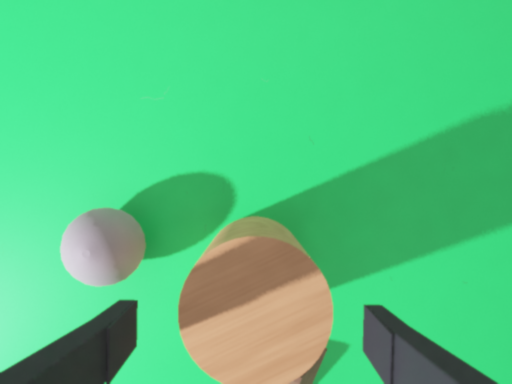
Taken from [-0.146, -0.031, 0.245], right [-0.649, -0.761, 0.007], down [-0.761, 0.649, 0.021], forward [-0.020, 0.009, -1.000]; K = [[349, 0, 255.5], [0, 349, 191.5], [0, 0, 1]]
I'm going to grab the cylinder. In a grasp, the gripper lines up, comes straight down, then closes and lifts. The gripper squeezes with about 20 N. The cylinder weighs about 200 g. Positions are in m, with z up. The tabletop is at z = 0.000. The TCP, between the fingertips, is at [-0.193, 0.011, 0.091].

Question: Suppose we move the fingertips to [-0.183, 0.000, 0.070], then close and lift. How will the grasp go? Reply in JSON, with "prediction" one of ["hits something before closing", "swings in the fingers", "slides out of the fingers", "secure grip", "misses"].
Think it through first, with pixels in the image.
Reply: Open fingertips: [154, 278] and [352, 282]
Their height above the table: 0.070 m
Way in: clear.
The fingers overlap it by 0.024 m from their tips.
Width at the pads: 0.067 m
Once gripped, the pads press on it head-on.
Weight: about 200 g
Center of mass: [255, 283], 0.008 m horizontally from the middle of where it's gripped
The pads can hold that.
Answer: {"prediction": "secure grip"}
